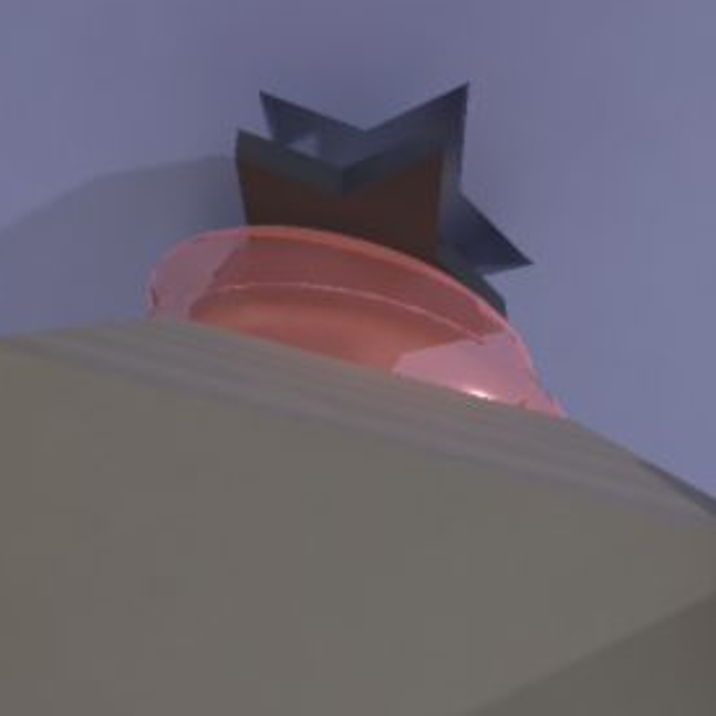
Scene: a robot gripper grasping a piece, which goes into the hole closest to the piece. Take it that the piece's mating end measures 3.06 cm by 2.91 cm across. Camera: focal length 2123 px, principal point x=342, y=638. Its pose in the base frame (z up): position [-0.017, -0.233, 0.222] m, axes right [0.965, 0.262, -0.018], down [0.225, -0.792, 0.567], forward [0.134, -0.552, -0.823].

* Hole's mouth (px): x=369, y=221
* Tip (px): x=345, y=233
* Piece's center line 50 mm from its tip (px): x=339, y=490
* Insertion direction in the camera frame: [0.02, -0.57, 0.82]
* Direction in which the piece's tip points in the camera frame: [0.01, -0.56, 0.83]
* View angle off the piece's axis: 23 degrees
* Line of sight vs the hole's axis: 23 degrees
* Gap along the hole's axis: 0.28 cm
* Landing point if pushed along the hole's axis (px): x=346, y=221
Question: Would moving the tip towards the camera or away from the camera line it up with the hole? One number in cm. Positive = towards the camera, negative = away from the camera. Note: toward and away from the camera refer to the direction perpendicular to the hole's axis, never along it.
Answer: +0.01
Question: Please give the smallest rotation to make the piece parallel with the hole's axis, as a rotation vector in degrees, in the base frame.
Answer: [1, 0, 0]
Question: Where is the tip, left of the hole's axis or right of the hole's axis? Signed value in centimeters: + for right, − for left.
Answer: -0.23
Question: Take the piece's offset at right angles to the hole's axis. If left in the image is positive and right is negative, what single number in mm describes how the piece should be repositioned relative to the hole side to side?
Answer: -2.3 mm
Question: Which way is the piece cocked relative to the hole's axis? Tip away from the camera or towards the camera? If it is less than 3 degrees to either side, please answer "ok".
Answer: ok
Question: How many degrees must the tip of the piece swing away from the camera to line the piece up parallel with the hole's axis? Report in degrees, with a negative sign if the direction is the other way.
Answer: 0
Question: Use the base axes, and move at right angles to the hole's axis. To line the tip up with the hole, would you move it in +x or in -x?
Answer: +x
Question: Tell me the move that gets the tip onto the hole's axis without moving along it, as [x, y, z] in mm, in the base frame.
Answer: [2.2, 0.6, 0.0]
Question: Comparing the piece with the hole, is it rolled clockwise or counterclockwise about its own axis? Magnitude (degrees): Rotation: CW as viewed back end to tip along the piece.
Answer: Clockwise, 1 degree
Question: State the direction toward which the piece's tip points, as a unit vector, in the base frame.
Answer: [0.00, -0.01, -1.00]
